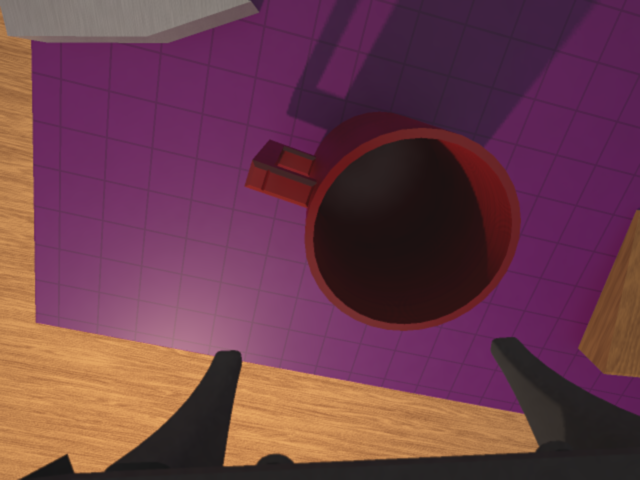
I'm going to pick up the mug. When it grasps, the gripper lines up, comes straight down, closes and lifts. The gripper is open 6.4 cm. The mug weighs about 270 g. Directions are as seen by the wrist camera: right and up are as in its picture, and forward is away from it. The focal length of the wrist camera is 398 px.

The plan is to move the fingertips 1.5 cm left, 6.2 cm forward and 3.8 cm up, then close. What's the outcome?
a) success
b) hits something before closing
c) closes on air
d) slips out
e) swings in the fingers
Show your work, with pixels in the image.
Open fingertips: [234, 221] and [389, 213]
Their height above the table: 9.5 cm
Way in: clear.
The fingers overlap it by 0.6 cm from their tips.
Width at the pads: 0.4 cm
Once gripped, the pads press on it head-on.
Weight: about 270 g
Center of mass: [377, 197], 3.6 cm horizontally from the middle of where it's gripped
The pads can hold that.
Answer: a

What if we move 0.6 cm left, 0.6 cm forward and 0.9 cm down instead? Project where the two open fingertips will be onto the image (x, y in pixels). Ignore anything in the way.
[224, 384] and [461, 373]
